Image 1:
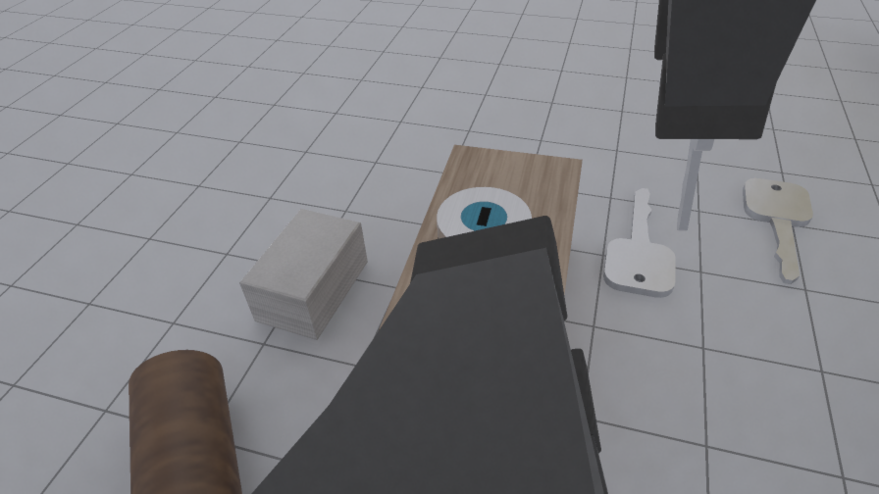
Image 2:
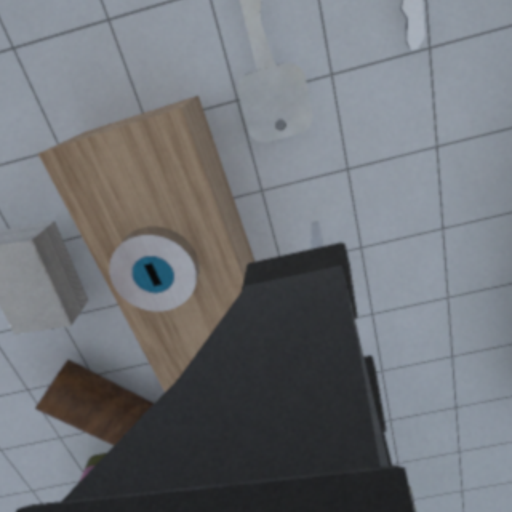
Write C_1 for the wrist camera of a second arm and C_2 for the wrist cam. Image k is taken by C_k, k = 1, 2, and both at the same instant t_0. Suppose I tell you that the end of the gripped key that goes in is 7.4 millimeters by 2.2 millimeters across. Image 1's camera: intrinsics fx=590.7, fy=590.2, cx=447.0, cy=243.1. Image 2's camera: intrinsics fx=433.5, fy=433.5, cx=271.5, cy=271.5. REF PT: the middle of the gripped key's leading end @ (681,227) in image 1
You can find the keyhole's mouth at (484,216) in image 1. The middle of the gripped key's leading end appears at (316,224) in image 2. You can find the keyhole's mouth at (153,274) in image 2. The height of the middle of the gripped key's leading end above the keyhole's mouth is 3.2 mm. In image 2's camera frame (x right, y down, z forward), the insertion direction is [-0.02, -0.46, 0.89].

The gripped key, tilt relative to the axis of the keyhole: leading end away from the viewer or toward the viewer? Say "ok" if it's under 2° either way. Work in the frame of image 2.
toward
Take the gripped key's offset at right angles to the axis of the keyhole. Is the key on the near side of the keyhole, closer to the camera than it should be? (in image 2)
Yes
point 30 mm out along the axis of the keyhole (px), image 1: (485,126)
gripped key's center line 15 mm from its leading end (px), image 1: (688,186)
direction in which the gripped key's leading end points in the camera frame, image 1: [0.16, 0.67, 0.72]
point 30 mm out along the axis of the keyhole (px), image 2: (127,329)
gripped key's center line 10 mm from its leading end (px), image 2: (316,241)
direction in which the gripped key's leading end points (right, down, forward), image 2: [0.07, -0.56, 0.83]
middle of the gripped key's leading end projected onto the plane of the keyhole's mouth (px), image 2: (315,220)
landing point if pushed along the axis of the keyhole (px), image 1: (678,236)
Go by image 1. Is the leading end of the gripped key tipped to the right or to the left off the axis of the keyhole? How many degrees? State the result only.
7° right
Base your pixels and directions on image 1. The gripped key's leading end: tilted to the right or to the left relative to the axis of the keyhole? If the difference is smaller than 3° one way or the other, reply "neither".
right
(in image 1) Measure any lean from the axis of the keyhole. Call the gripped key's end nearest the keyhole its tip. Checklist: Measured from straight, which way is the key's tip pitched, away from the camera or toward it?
The tip is pitched 5° away from the camera.
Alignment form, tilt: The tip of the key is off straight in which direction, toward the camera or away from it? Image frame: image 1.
The tip is off straight by 5° away from the camera.
